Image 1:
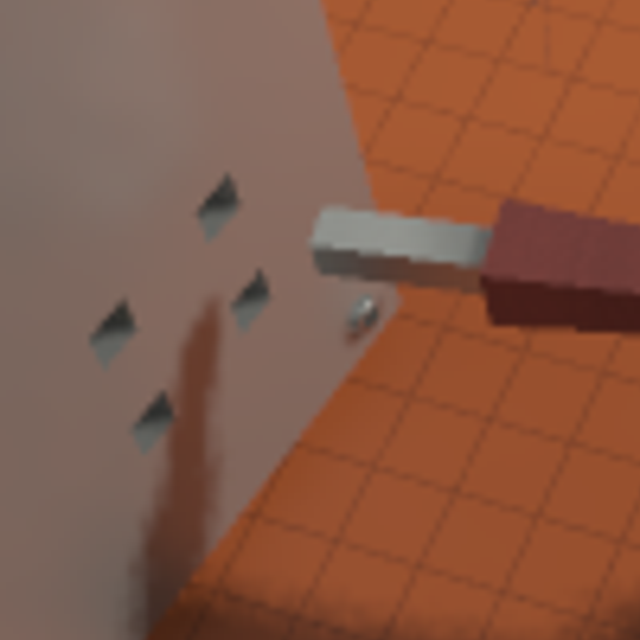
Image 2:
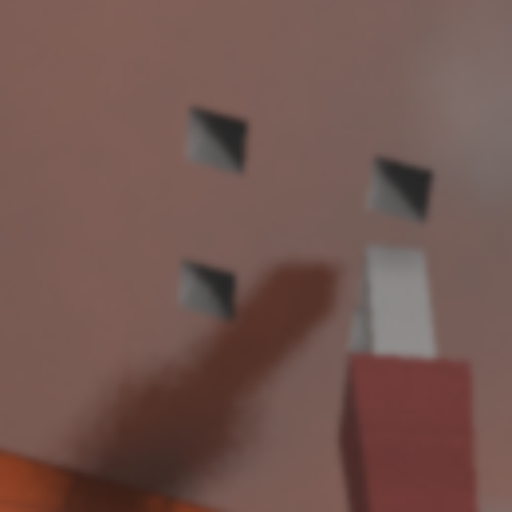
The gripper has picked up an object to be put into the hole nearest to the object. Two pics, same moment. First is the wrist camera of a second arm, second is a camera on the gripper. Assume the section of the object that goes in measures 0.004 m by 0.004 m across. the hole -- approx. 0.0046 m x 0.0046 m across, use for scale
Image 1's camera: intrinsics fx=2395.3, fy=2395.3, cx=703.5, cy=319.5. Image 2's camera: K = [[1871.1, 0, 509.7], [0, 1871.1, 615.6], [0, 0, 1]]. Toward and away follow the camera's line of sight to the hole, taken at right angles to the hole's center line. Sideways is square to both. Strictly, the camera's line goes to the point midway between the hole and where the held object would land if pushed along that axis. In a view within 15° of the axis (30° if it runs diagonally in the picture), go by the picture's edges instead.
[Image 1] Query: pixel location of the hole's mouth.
[218, 208]
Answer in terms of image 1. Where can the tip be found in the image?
[320, 240]
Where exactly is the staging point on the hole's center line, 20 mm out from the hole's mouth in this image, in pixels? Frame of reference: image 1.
[420, 301]
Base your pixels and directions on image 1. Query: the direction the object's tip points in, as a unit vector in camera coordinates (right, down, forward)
[-0.98, -0.13, 0.15]
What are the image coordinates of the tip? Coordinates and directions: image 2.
[391, 270]
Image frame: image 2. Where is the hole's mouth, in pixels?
[399, 190]
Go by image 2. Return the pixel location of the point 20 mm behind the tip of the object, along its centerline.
[408, 449]
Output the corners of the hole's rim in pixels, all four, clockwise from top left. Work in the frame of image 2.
[373, 154], [433, 170], [425, 224], [366, 208]
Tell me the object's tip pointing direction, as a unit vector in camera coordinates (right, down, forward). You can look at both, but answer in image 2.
[-0.10, -0.69, 0.71]
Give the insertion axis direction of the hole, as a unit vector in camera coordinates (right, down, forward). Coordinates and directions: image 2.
[0.22, -0.65, 0.73]
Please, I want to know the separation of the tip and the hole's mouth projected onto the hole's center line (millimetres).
9 mm
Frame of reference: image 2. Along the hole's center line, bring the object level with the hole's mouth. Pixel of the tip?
[422, 210]
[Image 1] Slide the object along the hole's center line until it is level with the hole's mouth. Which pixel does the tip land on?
[235, 201]
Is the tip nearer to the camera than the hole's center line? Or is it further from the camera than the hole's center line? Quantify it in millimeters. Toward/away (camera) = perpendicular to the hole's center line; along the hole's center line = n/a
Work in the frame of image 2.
further, 1 mm
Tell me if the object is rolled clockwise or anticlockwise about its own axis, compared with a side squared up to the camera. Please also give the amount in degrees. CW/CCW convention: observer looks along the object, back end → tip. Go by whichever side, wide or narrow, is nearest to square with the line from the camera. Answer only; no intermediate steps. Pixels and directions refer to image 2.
clockwise, 12 degrees
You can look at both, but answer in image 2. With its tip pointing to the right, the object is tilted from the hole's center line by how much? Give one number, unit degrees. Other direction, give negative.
-18
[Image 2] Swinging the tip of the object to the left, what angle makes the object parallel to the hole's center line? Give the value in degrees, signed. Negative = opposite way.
-18
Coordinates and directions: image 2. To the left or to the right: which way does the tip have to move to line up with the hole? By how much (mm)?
left, 2 mm
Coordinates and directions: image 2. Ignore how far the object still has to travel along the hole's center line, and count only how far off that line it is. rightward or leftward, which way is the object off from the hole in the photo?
rightward
